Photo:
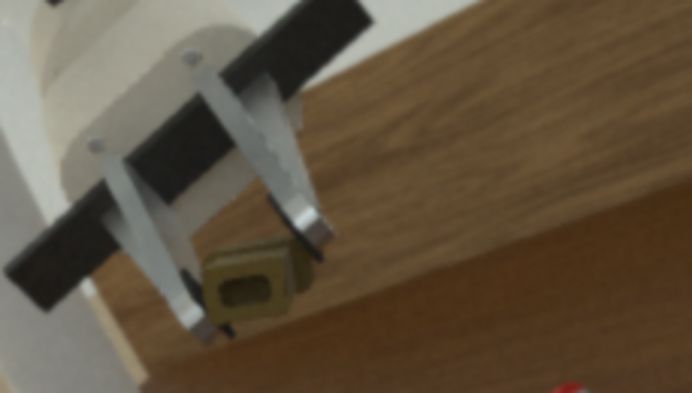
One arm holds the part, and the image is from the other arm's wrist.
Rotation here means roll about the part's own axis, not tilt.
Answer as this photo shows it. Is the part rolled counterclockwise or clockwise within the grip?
clockwise
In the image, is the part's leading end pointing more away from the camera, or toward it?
toward
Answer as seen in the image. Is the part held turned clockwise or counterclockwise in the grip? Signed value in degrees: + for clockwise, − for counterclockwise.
31
